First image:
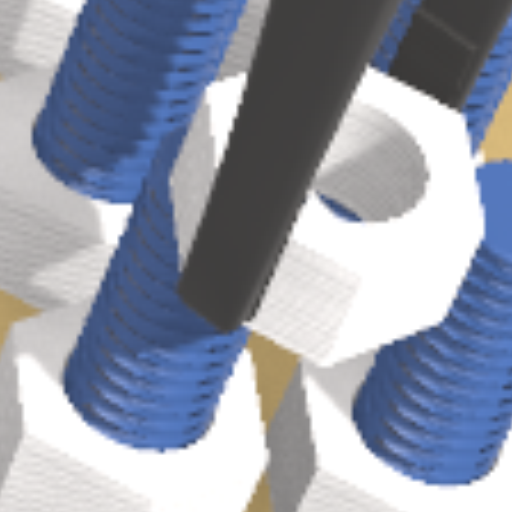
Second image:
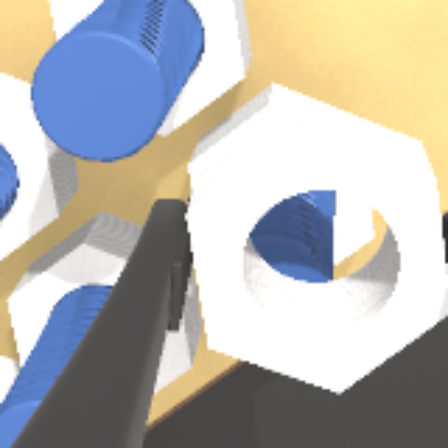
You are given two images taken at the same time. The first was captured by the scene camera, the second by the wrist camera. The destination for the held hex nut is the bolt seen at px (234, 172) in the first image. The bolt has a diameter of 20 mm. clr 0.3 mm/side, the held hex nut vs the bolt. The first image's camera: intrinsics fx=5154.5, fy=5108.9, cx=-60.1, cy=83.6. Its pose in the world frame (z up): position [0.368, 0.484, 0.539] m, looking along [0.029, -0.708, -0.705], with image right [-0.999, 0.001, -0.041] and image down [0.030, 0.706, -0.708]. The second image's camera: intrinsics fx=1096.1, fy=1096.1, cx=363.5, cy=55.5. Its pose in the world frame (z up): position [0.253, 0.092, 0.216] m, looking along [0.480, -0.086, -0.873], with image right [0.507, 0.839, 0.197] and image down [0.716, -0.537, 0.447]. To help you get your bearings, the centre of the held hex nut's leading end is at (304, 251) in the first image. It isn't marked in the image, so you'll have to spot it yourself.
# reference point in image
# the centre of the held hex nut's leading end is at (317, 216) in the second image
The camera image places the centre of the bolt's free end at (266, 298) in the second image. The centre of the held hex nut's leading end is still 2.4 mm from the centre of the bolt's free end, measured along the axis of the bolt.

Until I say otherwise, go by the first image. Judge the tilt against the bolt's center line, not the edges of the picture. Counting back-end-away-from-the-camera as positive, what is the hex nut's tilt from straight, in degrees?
-2.9 degrees
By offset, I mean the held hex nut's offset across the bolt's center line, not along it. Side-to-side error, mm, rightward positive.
12 mm
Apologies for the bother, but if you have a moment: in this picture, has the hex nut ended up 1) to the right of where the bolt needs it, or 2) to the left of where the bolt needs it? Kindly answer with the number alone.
1
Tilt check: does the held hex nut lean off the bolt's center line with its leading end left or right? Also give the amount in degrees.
0.6 degrees right
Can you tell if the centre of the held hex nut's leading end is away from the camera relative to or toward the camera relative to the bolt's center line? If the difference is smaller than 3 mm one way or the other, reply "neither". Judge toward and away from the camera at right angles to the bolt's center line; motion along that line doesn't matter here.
toward
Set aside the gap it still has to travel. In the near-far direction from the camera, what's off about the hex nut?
It's too near the camera.
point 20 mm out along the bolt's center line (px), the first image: (283, 58)
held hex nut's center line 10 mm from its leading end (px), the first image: (328, 196)
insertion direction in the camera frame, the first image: [-0.26, 0.70, 0.67]
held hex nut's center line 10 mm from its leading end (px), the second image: (319, 243)
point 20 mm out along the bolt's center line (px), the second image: (256, 365)
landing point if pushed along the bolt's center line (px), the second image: (318, 210)
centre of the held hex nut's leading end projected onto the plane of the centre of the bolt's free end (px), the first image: (298, 264)
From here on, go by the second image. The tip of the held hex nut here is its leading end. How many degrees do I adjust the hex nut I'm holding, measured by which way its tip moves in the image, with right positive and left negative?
3.0°
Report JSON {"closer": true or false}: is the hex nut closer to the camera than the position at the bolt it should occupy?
{"closer": true}
